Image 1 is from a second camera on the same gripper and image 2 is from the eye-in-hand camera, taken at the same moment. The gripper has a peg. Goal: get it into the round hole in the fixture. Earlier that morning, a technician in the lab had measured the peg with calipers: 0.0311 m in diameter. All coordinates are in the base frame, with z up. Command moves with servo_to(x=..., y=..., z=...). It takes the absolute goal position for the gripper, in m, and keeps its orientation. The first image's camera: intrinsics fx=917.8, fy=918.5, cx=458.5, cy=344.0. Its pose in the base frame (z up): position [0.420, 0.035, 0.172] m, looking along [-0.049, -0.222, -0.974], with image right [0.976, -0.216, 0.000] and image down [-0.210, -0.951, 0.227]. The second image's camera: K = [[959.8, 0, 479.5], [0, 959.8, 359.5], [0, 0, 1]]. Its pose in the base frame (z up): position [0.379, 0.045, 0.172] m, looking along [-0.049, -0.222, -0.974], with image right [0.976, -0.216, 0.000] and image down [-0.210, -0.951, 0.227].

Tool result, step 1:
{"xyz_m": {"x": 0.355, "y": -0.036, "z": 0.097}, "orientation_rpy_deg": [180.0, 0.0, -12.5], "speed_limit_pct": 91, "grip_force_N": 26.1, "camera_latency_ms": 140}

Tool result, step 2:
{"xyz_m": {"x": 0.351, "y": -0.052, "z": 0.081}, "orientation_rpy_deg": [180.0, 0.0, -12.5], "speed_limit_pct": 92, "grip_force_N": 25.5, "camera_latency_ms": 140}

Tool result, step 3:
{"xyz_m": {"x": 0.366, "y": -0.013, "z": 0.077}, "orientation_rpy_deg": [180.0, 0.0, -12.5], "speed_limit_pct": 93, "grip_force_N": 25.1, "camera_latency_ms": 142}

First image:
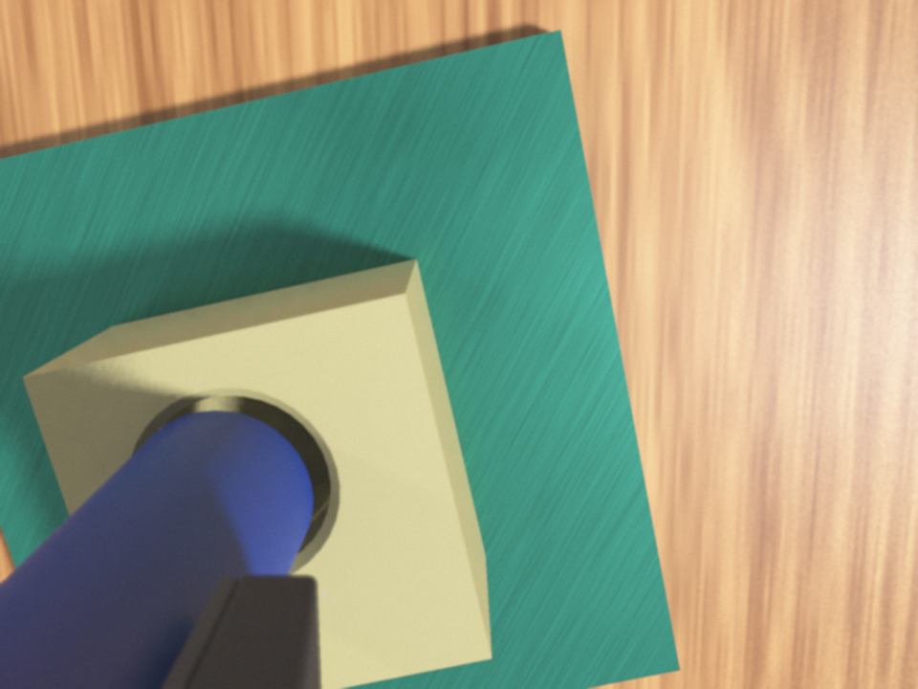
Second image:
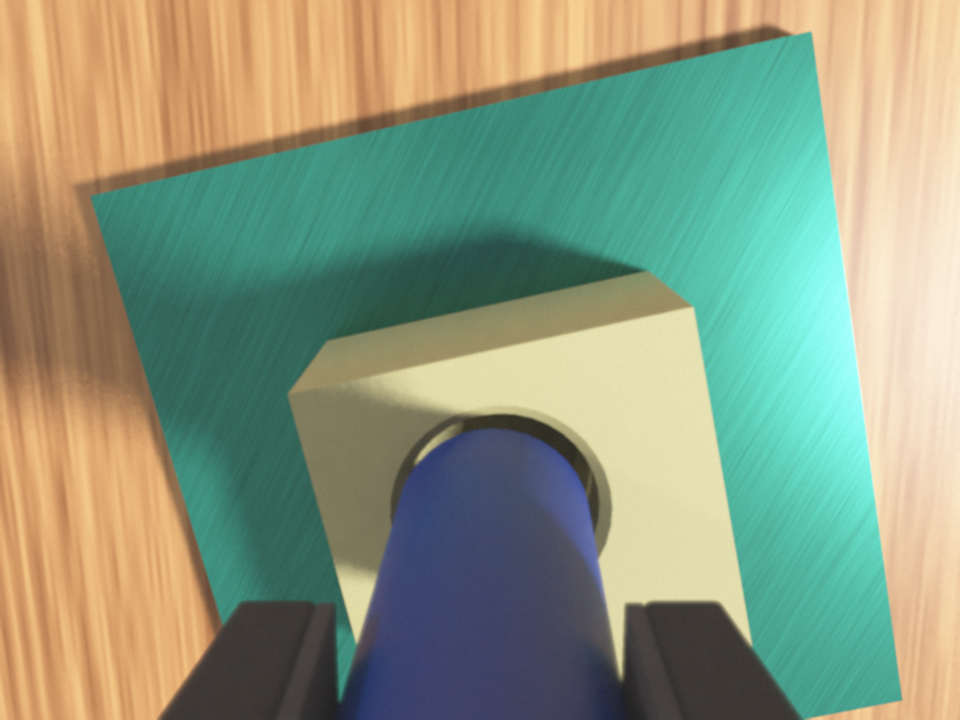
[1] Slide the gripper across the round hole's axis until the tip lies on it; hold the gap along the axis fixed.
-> servo_to(x=0.367, y=-0.013, z=0.077)
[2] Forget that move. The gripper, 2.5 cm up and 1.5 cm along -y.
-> servo_to(x=0.366, y=-0.028, z=0.102)
